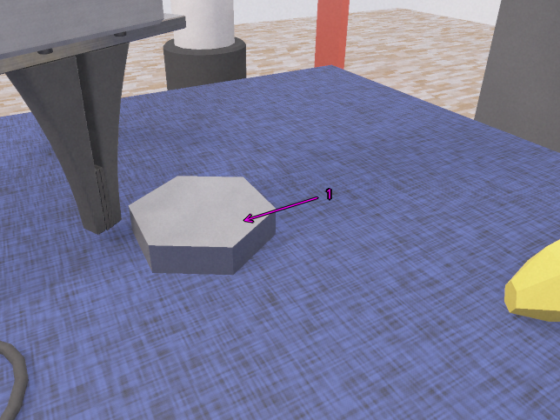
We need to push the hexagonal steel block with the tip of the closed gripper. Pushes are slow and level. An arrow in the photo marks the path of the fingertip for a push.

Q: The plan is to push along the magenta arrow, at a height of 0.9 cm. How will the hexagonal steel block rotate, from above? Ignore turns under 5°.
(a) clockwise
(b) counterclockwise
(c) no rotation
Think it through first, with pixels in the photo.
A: The push goes from [317, 197] to [244, 220].
In the photo, it goes mostly left.
The center of mass is at [202, 220].
The push's line passes below the center of mass.
Pushing left, below the center of mass, turns it clockwise.
Answer: a
